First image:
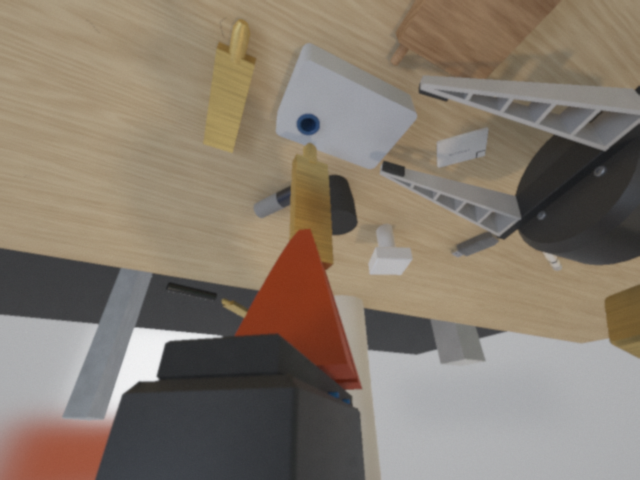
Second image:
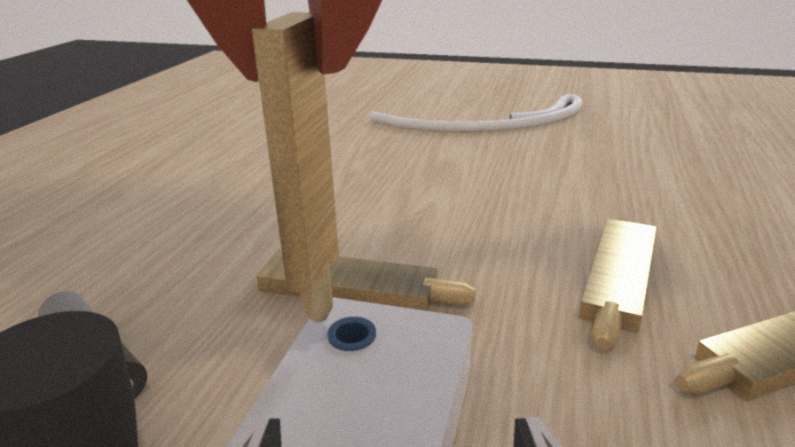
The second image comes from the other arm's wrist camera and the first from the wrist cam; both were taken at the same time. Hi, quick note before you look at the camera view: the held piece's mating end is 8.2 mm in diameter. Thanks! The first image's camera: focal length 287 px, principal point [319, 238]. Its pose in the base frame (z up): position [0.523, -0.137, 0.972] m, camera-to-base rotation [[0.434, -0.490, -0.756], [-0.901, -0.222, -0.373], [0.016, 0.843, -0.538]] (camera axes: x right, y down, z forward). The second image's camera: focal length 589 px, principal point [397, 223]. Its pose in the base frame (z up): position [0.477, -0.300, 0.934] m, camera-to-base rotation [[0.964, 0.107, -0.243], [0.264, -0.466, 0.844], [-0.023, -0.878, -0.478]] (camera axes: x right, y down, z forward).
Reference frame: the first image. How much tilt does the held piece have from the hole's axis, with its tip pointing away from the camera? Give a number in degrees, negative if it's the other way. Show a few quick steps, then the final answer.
Tip at [309, 145]
50 mm back along its center line: [310, 213]
If it were straight, that would be at [309, 213]
The difference has a component of 0.2 px closer to the camera
At about 1.24 px/mm, that's 0.2 / 1.24 = 0.2 mm
Its tail end leans asin(0.2 / 50) = 0° that way
=> 0
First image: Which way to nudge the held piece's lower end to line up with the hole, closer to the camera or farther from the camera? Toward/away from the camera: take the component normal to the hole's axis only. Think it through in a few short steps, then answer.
The first image: tip at [309, 145], hole at [308, 125]
The second image: tip at [318, 317], hole at [351, 331]
Let g be the gap along the axis, d the offset away from the first image's camera, and s the offset to the right in the first image
s ≈ 0.9 mm
In the first image it looks 11.0 mm out along the axis: 0.59 g + 0.81 d = 11.0
In the second image it looks 4.6 mm out along the axis: 0.78 g - 0.02 d - 0.62 s = 4.6
Solving: g = 6.8 mm, d = 8.6 mm
=> closer
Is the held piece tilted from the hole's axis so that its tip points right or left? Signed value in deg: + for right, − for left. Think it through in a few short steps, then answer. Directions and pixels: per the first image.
Tip at [309, 145]
50 mm back along its center line: [310, 213]
If it were straight, that would be at [309, 213]
The difference has a component of 1.1 px right
At about 2.04 px/mm, that's 1.1 / 2.04 = 0.5 mm
Its tail end leans asin(0.5 / 50) = 1° that way, so its tip points left
=> -1
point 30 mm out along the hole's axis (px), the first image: [308, 162]
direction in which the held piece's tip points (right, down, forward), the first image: [-0.03, -0.84, 0.54]
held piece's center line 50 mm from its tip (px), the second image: [300, 144]
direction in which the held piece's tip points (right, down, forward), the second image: [0.02, 0.87, 0.49]
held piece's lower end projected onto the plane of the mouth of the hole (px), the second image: [321, 336]
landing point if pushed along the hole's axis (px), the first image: [309, 138]
